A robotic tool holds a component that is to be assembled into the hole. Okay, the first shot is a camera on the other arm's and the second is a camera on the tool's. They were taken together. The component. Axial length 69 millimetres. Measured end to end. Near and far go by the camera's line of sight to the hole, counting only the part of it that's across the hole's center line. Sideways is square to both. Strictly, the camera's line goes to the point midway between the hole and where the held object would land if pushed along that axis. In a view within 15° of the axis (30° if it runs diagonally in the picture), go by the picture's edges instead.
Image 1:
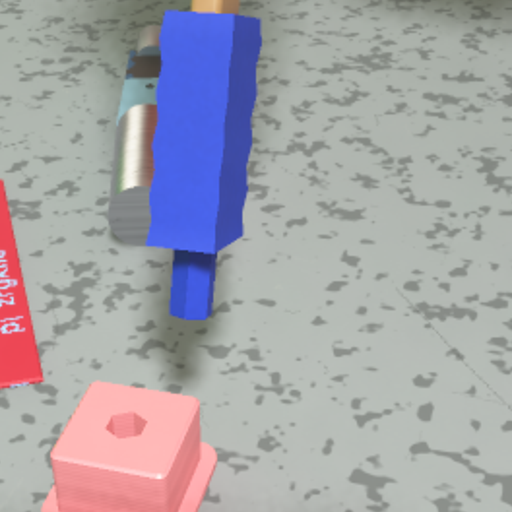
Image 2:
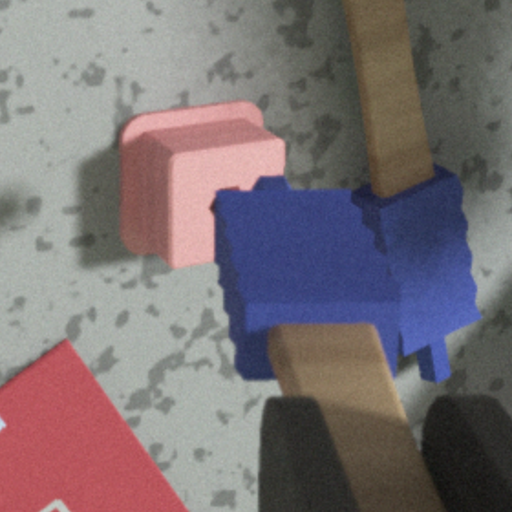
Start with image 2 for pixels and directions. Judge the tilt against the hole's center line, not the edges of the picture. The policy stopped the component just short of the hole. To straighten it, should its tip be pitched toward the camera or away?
Its tip should be pitched toward the camera.
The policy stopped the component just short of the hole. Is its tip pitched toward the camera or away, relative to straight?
Its tip is pitched away from the camera.
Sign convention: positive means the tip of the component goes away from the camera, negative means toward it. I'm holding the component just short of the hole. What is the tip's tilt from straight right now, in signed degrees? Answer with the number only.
17
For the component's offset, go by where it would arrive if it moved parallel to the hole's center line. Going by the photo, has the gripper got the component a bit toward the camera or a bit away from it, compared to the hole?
A bit toward the camera, 7.2 mm.
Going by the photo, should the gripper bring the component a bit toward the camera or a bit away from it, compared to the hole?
A bit away from the camera, 7.2 mm.
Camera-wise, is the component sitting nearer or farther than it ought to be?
nearer
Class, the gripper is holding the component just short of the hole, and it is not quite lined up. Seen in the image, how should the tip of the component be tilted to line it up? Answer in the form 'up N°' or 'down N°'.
down 14°
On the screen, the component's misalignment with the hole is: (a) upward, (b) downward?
(a) upward
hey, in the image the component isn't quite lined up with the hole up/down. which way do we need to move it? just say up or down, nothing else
down
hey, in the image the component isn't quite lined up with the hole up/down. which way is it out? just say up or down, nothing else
up
